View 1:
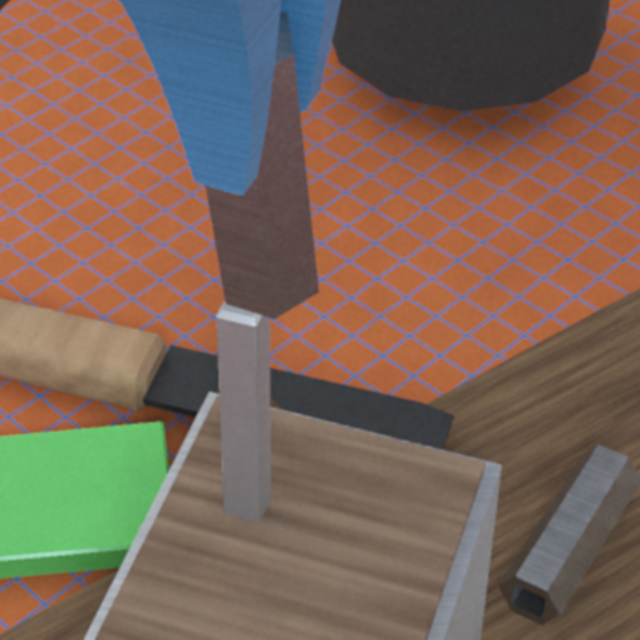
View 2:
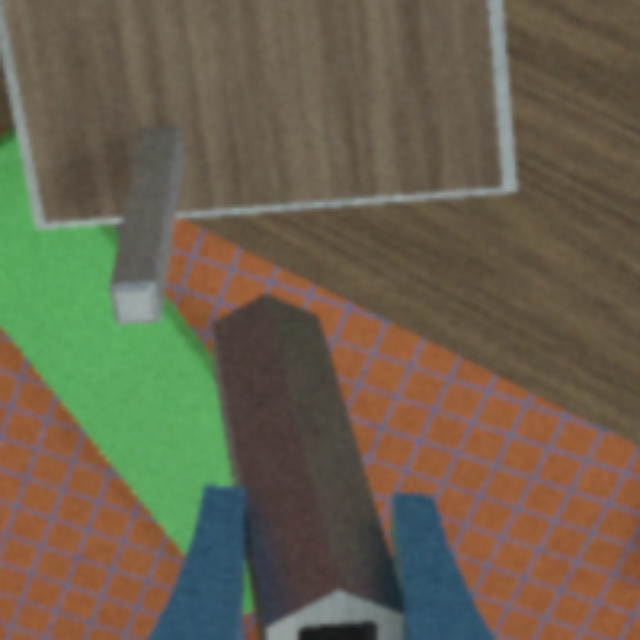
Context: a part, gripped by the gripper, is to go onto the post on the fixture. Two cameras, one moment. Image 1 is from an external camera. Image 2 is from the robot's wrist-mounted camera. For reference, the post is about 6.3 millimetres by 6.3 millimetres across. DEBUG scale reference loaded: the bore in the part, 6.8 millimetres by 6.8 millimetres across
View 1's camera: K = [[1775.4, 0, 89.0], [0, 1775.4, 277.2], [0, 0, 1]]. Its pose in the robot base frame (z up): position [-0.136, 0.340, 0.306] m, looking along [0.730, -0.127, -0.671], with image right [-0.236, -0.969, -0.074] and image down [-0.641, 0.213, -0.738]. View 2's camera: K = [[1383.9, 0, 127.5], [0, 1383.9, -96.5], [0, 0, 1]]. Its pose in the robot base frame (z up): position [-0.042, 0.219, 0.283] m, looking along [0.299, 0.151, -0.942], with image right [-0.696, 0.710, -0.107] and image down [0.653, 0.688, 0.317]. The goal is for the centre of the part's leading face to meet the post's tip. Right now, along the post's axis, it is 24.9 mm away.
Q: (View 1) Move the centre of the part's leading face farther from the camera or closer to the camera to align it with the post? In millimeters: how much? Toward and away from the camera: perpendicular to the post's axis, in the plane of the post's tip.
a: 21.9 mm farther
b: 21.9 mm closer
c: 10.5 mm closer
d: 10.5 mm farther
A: a

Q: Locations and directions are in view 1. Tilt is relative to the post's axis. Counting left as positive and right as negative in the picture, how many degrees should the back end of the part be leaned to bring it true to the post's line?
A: -5°

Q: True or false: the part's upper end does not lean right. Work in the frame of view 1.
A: true

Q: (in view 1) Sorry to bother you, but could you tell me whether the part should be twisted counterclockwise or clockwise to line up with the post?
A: Counterclockwise

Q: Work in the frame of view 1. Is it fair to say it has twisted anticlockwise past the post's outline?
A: No

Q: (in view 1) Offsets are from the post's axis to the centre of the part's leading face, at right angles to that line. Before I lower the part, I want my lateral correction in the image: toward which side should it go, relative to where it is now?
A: The left.

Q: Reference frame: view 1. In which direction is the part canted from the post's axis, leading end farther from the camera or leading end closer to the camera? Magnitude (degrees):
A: farther, 8°

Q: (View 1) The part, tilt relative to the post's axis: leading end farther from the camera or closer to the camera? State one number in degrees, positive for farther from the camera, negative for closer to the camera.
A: 8
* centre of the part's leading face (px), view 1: (269, 279)
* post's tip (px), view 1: (243, 303)
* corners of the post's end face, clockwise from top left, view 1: (232, 288), (265, 296), (254, 319), (220, 311)
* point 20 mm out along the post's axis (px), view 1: (240, 200)
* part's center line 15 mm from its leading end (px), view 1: (259, 201)
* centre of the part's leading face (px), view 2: (265, 343)
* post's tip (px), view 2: (134, 307)
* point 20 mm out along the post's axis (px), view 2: (117, 405)
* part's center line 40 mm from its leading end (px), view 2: (333, 636)
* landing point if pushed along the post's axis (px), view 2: (268, 225)
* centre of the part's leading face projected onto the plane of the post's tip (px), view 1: (271, 411)
